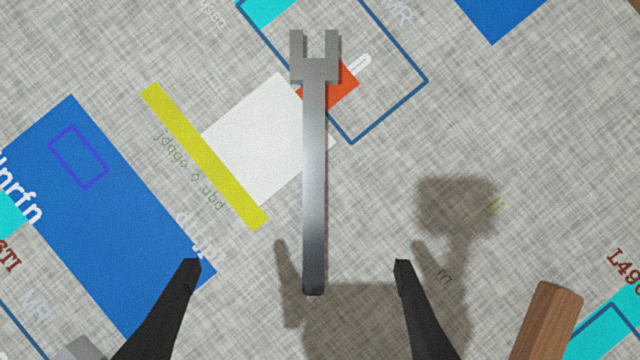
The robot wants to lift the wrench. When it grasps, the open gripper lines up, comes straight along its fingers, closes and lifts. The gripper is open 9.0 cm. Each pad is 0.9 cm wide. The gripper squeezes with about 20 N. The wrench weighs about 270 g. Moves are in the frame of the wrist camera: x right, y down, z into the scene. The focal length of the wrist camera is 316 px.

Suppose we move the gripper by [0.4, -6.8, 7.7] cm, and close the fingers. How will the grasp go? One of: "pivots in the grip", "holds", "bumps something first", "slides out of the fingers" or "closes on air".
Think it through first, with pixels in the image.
Open fingertips: [247, 138] and [374, 139]
Their height above the table: 1.6 cm
Way in: clear.
Between the pads: nothing. They close 0.5 cm short of it.
Answer: closes on air

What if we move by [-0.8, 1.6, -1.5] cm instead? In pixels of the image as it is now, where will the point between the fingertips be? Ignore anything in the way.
[276, 311]

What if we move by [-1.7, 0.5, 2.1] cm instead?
[267, 263]
